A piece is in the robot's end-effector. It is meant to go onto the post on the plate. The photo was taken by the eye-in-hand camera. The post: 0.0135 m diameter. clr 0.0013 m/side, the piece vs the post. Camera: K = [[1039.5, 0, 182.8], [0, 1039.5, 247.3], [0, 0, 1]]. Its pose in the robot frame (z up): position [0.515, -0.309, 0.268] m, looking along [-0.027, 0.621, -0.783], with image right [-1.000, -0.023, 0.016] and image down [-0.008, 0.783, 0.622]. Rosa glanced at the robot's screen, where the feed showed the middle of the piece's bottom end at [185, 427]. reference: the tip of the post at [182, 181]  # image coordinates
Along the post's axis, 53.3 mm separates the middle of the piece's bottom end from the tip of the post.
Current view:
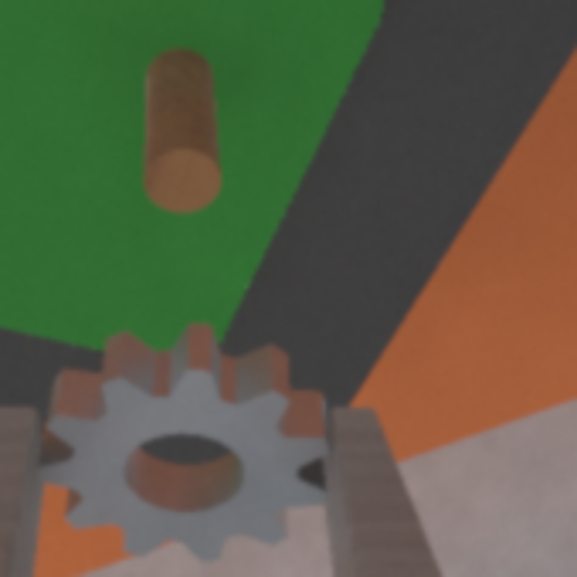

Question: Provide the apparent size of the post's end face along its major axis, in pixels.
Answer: 76 px
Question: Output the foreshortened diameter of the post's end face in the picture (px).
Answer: 63 px
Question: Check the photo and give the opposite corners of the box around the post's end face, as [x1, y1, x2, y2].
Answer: [144, 149, 220, 212]
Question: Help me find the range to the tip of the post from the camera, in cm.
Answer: 18.4 cm
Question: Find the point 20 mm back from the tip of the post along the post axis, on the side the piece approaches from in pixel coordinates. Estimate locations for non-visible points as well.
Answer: [184, 252]
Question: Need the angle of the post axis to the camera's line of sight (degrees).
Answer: 35°
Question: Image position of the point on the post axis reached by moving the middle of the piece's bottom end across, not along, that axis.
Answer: [188, 405]
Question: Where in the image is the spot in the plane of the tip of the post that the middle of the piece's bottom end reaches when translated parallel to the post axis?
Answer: [180, 202]
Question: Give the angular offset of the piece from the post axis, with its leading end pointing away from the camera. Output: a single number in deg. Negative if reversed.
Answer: 0
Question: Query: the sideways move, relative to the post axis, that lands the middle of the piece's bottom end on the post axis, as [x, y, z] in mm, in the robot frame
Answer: [-0.3, -4.5, 0.0]
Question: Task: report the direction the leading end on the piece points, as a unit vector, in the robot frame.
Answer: [-0.05, 0.00, -1.00]
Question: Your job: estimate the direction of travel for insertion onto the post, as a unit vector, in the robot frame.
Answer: [0.00, 0.00, -1.00]
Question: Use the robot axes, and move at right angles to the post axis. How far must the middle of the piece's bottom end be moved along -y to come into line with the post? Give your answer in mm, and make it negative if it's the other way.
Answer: 4.5
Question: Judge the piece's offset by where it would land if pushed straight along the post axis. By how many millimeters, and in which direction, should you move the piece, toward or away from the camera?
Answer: 4.5 mm toward the camera
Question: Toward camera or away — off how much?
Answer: 4.5 mm away from the camera.
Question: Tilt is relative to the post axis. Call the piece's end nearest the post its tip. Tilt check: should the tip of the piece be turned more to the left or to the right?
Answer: left
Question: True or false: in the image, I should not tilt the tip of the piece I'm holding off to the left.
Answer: False
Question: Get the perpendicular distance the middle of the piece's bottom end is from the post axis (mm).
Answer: 4.5 mm
